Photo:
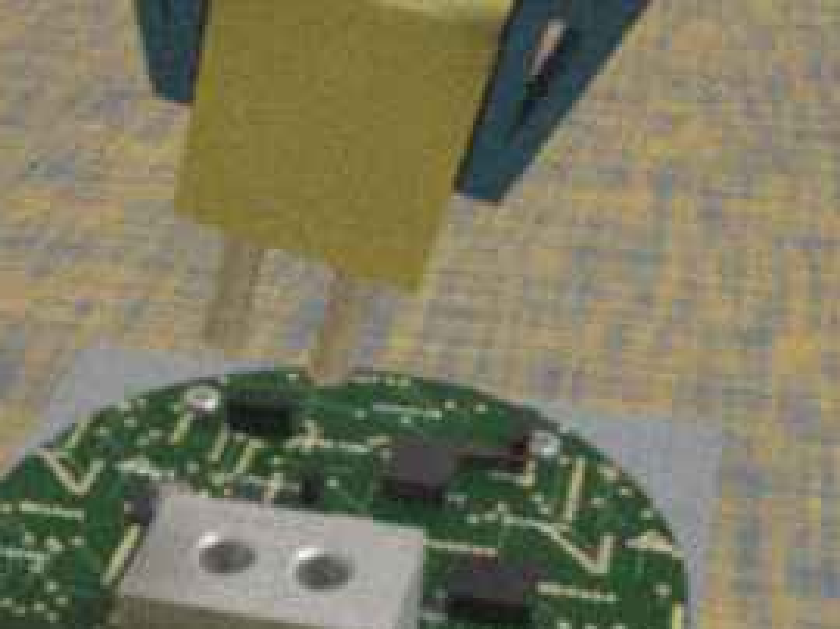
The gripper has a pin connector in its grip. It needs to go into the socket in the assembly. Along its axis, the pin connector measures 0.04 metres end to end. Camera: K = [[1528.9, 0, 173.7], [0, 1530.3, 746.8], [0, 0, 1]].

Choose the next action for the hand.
Swing the pin connector's back end 12 deg left and 3 deg away from the camera, pivoting on its leading end. Then guide it straight in.
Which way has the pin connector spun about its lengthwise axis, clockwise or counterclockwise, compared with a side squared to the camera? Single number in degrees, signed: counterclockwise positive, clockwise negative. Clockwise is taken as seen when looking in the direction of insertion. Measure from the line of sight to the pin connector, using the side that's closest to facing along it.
-7
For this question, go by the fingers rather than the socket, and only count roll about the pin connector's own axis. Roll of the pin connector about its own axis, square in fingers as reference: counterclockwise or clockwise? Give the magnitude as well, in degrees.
0 deg
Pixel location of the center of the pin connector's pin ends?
[274, 355]
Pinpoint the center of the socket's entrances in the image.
[273, 560]
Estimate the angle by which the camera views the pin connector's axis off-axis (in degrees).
57 deg
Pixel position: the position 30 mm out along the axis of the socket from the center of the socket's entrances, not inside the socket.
[274, 336]
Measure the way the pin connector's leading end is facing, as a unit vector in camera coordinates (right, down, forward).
[-0.17, 0.65, 0.74]
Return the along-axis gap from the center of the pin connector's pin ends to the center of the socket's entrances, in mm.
27.6 mm
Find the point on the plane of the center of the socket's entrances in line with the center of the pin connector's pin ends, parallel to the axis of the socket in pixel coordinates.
[273, 560]
